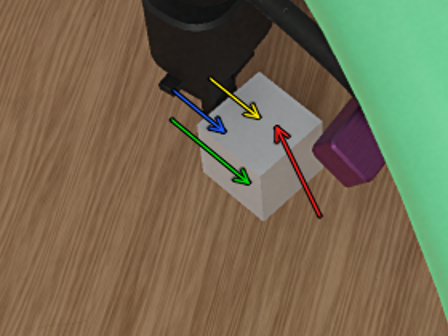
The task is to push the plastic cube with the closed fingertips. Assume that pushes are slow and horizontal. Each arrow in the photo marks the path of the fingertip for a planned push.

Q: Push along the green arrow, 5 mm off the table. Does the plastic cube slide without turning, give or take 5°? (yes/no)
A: no
